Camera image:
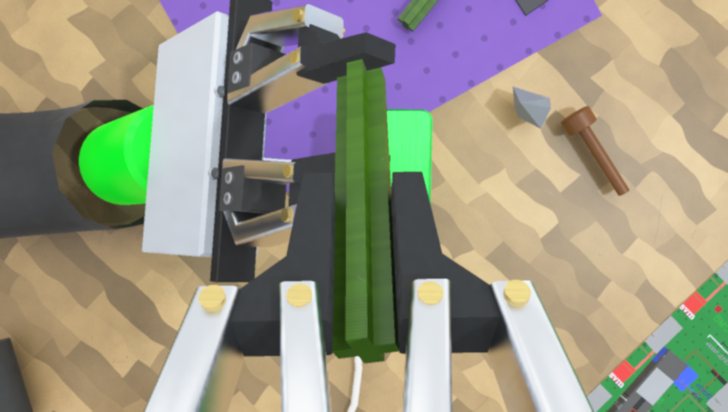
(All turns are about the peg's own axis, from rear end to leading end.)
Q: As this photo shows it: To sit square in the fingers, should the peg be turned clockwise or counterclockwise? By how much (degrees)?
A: 16 degrees clockwise
